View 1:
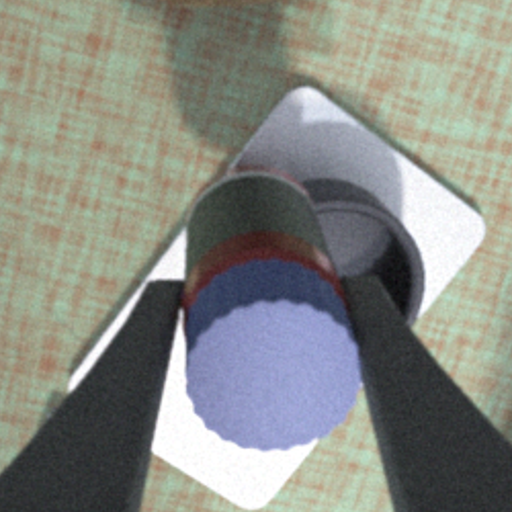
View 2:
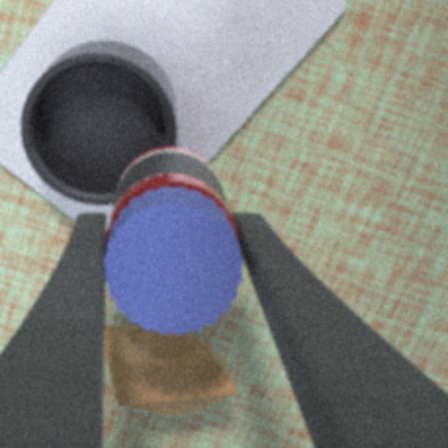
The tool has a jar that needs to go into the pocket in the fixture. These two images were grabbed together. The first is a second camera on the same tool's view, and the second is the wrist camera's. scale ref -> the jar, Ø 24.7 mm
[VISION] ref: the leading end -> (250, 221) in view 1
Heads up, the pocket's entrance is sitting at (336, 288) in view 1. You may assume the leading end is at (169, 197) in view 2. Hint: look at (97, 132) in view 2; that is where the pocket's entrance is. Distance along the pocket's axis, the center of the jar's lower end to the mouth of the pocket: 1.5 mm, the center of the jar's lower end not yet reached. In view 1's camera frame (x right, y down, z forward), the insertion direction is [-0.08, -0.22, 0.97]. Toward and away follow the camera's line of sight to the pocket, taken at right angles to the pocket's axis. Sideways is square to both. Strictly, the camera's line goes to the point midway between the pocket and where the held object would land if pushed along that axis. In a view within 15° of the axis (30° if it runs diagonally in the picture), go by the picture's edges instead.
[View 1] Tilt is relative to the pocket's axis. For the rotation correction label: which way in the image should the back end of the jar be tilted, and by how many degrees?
Right, 4°
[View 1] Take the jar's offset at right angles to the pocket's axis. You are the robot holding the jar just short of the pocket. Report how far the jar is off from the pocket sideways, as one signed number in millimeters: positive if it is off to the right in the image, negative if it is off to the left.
-10 mm
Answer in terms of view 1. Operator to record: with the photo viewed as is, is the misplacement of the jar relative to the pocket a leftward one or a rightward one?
Leftward
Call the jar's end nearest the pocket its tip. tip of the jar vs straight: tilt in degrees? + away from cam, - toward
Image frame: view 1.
-6°
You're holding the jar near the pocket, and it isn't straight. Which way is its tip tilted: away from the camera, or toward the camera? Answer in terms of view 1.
toward
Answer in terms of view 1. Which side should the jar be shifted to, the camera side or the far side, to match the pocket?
The far side, 20 mm.
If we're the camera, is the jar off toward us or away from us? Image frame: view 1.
toward us
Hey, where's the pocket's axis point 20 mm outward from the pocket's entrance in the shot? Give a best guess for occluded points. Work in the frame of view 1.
(357, 328)
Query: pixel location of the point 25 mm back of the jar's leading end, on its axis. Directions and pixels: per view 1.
(259, 282)
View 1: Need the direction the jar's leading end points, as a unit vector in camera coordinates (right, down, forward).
[-0.05, -0.35, 0.94]
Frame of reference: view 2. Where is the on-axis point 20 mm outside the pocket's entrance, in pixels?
(87, 159)
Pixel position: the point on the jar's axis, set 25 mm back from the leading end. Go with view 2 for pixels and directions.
(170, 226)
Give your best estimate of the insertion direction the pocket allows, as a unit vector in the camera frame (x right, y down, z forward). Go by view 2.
[0.09, -0.35, 0.93]
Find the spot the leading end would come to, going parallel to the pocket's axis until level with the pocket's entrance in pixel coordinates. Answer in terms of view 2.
(169, 195)
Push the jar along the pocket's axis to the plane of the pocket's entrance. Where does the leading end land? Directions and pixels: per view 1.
(250, 219)
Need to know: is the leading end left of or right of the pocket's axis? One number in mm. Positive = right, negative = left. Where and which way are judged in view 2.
19
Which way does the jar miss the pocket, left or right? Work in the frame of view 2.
right
